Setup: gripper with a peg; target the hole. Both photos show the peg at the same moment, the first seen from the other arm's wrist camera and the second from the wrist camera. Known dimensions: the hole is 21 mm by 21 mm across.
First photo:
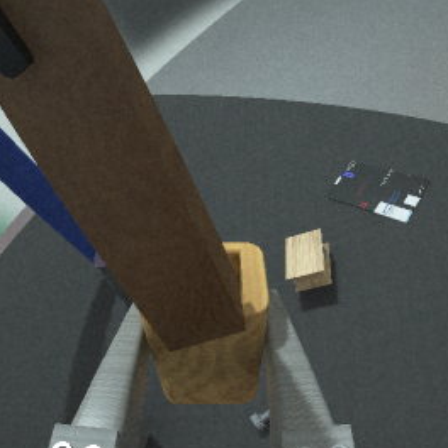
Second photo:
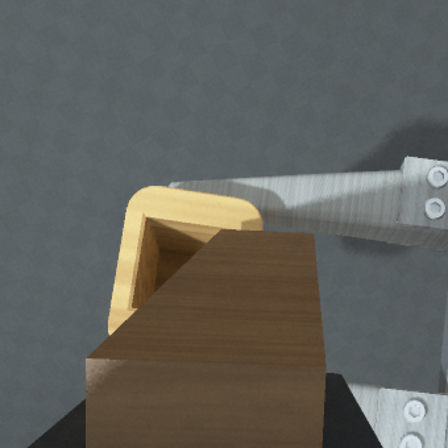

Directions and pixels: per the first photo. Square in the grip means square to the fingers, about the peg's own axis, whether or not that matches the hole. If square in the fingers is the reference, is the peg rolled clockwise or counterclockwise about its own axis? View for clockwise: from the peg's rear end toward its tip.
Counterclockwise

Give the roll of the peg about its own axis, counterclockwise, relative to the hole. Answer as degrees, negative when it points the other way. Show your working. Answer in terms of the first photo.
Across its tip, its midline runs from [170, 322] to [241, 300]
Matched to the hole, that would run from [170, 319] to [241, 303]
So it's rolled about 6° counterclockwise
=> 6

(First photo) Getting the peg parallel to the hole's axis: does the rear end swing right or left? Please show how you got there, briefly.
Tip at [205, 312]
50 mm back along its center line: [112, 150]
If it were straight, that would be at [188, 141]
The difference has a component of 79.5 px left
At about 5.3 px/mm, that's 79.5 / 5.3 = 15.0 mm
Its rear end leans asin(15.0 / 50) = 17° that way, so its tip points right
=> Right

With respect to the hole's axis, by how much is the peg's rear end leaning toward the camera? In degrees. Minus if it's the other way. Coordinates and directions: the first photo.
-6

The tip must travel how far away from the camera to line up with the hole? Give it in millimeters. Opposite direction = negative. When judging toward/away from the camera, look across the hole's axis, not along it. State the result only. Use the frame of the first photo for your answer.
17.8

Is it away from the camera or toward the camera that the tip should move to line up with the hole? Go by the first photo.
Away
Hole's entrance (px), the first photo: [207, 275]
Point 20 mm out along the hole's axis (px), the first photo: [203, 225]
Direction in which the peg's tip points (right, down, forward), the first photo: [0.40, 0.73, 0.56]
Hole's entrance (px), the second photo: [186, 267]
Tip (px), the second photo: [266, 276]
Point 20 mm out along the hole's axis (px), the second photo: [182, 253]
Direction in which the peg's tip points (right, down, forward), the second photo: [-0.06, -0.16, 0.98]
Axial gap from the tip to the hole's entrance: 5.1 mm
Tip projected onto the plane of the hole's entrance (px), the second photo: [264, 279]
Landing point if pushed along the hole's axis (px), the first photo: [206, 323]
